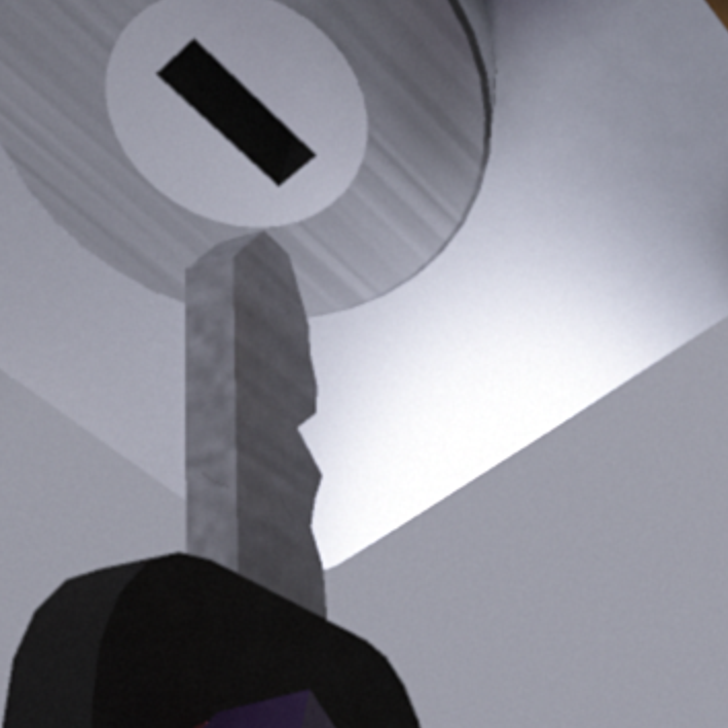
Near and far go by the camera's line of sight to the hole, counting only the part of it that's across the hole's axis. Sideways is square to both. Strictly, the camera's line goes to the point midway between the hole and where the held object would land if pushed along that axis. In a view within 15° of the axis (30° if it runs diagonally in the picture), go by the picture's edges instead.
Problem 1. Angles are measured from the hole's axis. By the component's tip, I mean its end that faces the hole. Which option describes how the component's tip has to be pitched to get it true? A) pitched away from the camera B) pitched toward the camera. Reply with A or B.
A
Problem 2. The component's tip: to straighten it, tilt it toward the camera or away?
Away, by 21°.
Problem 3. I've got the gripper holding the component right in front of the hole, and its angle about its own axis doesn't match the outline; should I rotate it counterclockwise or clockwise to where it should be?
Rotate it 20° counterclockwise.
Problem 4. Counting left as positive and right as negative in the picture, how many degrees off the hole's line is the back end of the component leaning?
-15°
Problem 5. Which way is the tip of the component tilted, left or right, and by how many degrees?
Left, 15 degrees
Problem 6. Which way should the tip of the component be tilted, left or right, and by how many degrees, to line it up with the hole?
Right, 15 degrees
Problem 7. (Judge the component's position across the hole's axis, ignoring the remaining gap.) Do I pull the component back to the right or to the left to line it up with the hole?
left
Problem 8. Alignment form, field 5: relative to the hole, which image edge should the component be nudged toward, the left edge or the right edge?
Left edge
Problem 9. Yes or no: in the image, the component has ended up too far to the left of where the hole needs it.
No
